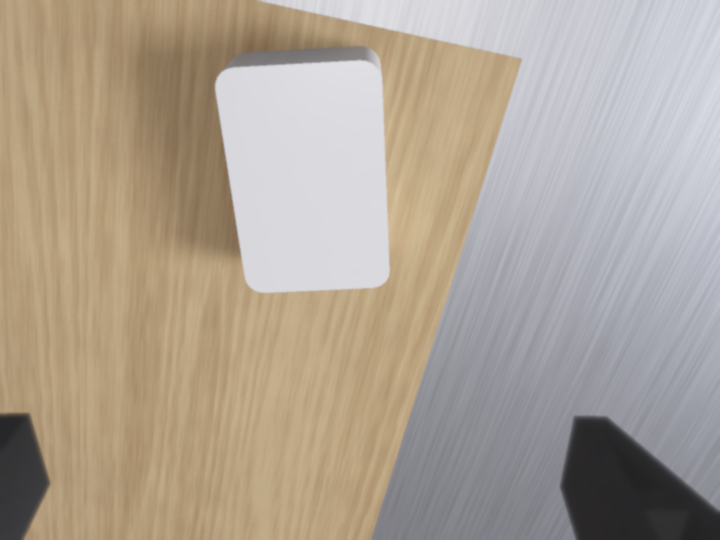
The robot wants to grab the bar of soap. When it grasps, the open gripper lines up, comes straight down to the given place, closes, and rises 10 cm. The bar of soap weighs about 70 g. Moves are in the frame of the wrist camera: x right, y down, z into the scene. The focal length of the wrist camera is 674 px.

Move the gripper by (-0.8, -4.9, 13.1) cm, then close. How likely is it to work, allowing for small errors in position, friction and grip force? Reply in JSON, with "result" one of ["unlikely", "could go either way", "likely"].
{"result": "could go either way"}

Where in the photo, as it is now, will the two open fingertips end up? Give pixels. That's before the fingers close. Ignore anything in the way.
(205, 194) and (419, 195)

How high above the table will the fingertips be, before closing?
2.1 cm

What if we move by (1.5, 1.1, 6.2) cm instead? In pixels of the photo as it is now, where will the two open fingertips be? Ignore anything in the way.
(236, 423) and (547, 425)

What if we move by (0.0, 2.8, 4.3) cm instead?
(144, 533) and (500, 535)

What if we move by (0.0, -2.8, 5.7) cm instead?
(164, 251) and (486, 253)

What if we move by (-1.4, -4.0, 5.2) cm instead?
(92, 195) and (426, 196)

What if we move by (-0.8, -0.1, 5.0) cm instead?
(114, 379) and (452, 381)
